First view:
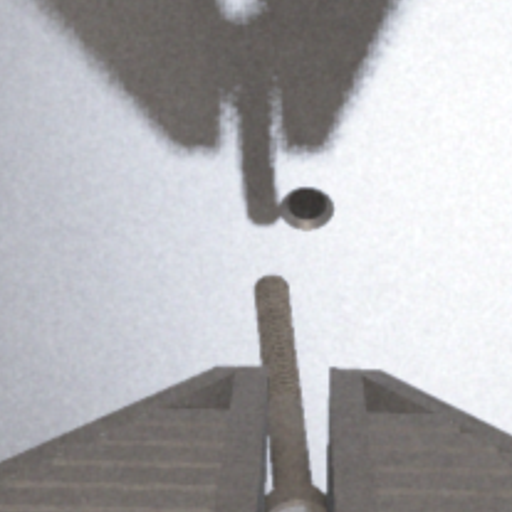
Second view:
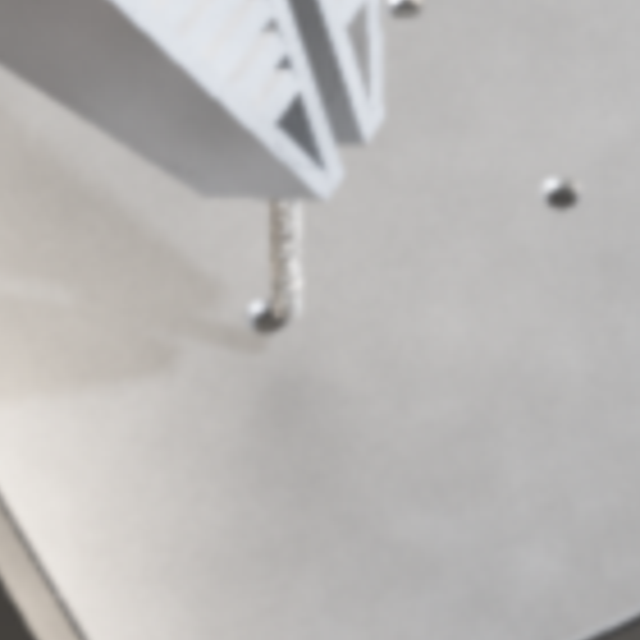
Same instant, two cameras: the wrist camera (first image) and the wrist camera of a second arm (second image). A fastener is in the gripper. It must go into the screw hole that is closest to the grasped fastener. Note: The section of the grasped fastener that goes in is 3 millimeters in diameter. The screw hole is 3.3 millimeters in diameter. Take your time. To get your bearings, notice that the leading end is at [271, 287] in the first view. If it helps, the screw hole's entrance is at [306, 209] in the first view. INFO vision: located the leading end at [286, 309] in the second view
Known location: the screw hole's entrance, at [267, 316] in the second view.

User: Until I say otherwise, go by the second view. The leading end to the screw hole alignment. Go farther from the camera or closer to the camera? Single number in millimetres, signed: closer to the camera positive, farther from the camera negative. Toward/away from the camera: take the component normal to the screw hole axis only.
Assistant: -4.5
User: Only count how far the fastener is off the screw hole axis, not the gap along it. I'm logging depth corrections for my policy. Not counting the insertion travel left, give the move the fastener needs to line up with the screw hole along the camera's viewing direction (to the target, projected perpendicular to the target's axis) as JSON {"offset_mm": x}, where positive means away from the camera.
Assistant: {"offset_mm": 4.5}
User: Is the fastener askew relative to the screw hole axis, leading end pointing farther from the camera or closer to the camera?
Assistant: Closer
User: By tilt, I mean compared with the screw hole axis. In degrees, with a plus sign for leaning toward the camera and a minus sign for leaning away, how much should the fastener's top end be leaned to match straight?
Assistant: +4.7°
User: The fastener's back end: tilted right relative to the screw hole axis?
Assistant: Yes
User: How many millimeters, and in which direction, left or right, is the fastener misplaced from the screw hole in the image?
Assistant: 2.0 mm, right
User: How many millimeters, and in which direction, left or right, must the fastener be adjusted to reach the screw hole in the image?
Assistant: 2.0 mm, left
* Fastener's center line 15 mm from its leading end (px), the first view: [284, 410]
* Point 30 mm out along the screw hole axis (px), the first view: [302, 461]
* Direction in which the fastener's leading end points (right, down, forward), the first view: [-0.09, -0.54, 0.84]
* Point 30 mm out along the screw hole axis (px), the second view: [246, 98]
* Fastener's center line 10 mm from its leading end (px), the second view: [284, 232]
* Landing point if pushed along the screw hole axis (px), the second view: [290, 347]
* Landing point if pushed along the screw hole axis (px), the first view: [272, 246]
